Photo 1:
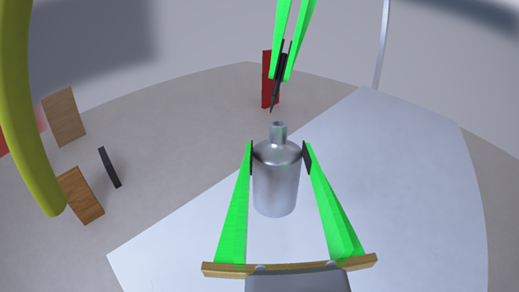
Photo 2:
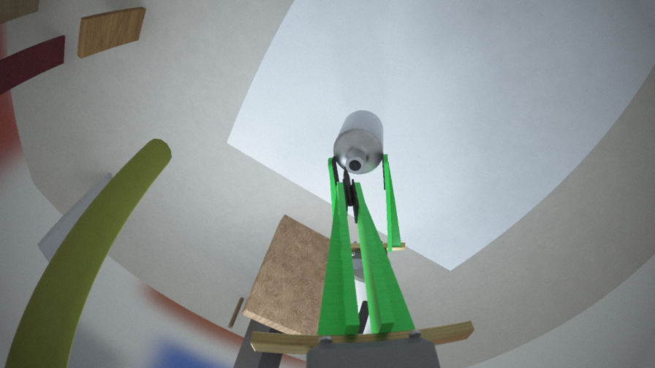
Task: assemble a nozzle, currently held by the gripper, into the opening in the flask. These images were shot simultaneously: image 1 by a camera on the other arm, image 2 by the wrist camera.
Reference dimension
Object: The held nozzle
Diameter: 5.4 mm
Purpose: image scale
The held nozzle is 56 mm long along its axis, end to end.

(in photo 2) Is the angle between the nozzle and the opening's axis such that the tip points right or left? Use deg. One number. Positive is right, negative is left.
-11

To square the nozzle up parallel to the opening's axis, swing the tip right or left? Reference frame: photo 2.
Right

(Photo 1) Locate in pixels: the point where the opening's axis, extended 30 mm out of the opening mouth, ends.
[279, 91]

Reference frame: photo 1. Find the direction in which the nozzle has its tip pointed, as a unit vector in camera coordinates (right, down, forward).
[-0.20, 0.84, 0.50]

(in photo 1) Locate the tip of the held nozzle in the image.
[270, 112]

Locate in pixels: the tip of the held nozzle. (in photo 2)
[344, 167]

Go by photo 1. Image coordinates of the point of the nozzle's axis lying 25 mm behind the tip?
[276, 87]

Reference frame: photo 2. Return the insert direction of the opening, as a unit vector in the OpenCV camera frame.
[0.19, -0.51, 0.84]

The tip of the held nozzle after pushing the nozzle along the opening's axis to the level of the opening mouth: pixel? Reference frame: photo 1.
[270, 121]

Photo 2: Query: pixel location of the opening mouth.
[355, 165]

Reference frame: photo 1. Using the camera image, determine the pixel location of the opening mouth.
[278, 123]

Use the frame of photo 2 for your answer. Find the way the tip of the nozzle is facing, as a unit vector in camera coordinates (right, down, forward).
[-0.01, -0.51, 0.86]

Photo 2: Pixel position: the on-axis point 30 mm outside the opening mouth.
[351, 182]

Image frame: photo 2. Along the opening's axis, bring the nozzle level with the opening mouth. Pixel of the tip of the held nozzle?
[346, 162]

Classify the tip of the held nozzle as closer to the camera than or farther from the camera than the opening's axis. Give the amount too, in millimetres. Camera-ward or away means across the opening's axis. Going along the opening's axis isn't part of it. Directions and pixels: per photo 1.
2.9 mm farther
